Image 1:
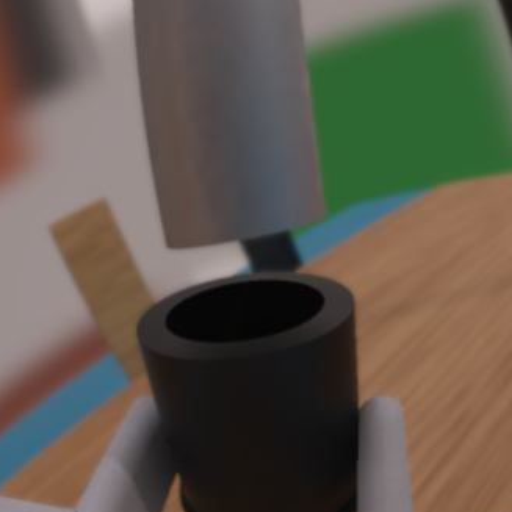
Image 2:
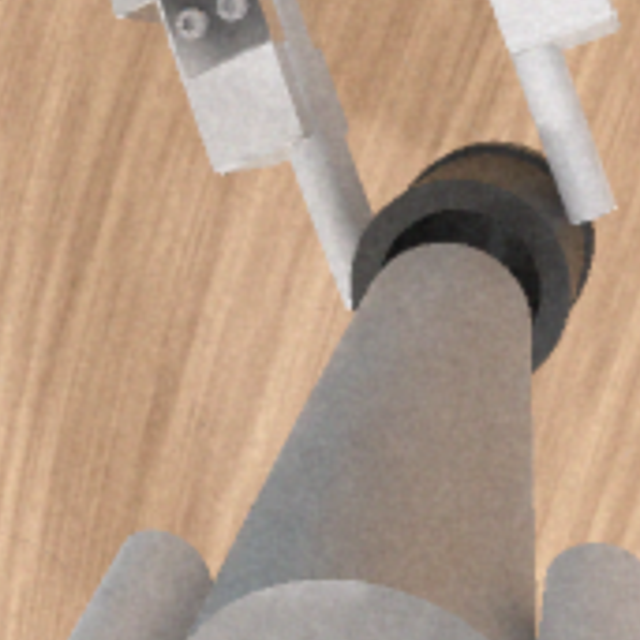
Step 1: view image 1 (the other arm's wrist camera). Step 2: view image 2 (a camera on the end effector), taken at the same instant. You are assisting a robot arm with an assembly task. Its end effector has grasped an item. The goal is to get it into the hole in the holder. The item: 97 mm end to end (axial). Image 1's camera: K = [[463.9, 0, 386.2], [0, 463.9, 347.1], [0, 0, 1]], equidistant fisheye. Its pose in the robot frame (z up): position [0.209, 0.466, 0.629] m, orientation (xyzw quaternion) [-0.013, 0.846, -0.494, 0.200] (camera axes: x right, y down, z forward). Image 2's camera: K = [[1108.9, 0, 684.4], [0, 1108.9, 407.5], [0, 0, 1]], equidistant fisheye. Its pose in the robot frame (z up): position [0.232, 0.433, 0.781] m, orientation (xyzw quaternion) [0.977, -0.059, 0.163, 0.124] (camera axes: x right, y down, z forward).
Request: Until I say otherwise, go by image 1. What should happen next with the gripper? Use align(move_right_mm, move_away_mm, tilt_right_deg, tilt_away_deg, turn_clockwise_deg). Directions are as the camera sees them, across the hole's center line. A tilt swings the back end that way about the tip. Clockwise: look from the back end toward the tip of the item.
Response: align(-1.6, -2.1, 4, -4, 0)
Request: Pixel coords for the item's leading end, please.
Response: (245, 227)
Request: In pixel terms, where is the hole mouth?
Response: (244, 306)
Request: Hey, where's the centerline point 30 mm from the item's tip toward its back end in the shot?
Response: (219, 37)
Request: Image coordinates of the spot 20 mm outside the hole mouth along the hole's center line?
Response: (230, 178)
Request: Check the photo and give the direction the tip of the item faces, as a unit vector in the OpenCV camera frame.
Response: [0.10, 0.90, 0.41]
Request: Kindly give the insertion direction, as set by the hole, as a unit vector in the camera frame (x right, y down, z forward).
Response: [0.01, 0.89, 0.46]
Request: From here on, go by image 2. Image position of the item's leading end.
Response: (445, 327)
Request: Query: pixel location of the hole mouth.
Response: (458, 290)
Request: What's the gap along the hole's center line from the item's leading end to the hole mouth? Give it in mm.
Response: 12.0 mm
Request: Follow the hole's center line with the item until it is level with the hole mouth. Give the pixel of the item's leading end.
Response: (458, 307)
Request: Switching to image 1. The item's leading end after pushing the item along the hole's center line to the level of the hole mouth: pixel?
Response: (253, 300)
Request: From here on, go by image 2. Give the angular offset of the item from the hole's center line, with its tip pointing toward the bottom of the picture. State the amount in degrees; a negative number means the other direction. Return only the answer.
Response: -1
